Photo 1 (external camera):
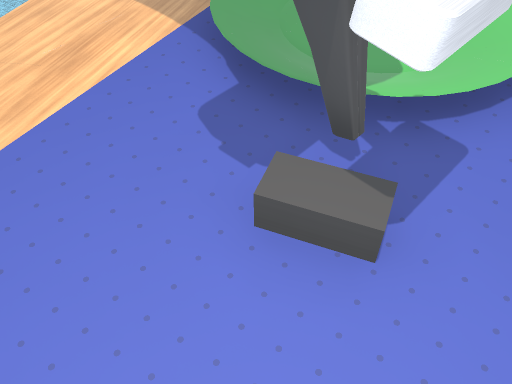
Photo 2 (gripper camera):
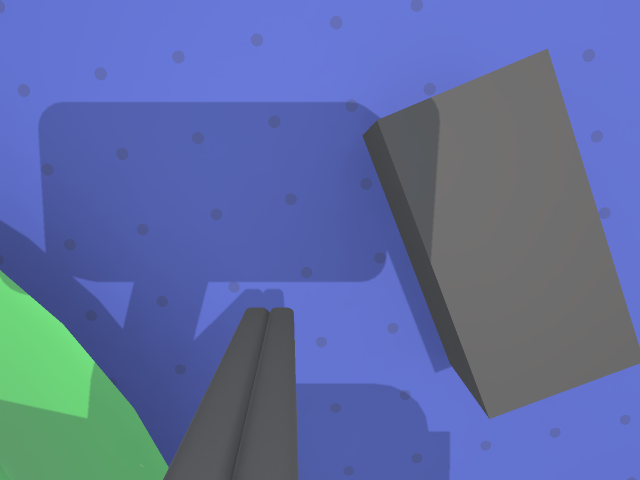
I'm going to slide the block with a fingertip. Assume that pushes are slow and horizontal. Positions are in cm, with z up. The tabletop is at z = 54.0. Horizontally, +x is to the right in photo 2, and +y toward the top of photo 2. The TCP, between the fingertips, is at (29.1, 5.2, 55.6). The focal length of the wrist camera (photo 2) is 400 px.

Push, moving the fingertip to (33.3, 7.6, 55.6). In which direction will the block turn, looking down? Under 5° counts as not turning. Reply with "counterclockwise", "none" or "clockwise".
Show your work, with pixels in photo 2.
The push goes from (271, 334) to (476, 221).
In photo 2, it goes mostly right.
The center of mass is at (488, 237). Projected to the push's height, it's at (497, 239).
The push's line passes above the center of mass.
Pushing right, above the center of mass, turns it clockwise.
Answer: clockwise
